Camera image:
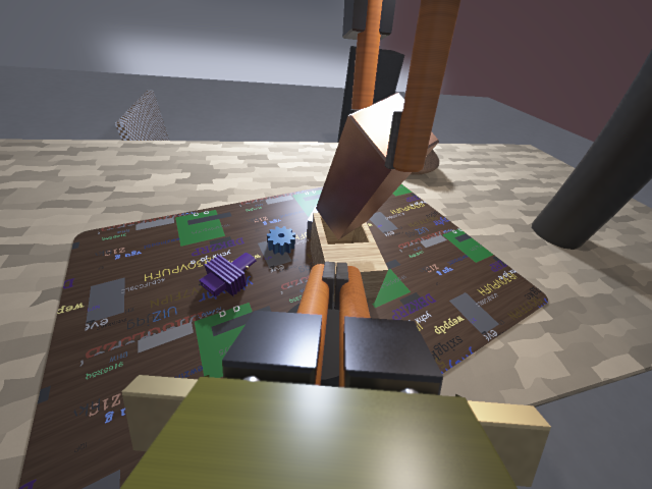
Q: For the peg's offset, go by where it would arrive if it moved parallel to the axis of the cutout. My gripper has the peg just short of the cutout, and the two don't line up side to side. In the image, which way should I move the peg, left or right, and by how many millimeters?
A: Right, 4.9 mm

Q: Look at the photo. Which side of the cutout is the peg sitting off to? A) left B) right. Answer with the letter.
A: A

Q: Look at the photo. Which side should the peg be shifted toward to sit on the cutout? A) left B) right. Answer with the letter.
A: B

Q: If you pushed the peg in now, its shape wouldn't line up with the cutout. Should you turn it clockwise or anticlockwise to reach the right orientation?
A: Turn it clockwise.

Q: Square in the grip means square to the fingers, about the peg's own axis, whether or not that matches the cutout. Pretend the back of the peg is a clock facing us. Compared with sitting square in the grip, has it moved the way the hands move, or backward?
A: It has moved backward, 30°.

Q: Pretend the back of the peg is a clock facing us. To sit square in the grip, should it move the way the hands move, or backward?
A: It should move the way the hands move, 30°.

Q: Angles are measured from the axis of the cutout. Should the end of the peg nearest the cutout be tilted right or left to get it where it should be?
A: right

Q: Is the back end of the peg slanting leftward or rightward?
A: It slants rightward.

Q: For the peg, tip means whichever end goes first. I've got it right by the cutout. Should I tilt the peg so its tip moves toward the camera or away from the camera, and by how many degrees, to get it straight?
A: Tip toward the camera, 27°

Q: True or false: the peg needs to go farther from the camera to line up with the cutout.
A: True

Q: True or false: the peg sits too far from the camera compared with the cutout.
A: False

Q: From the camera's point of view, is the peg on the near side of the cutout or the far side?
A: The near side.
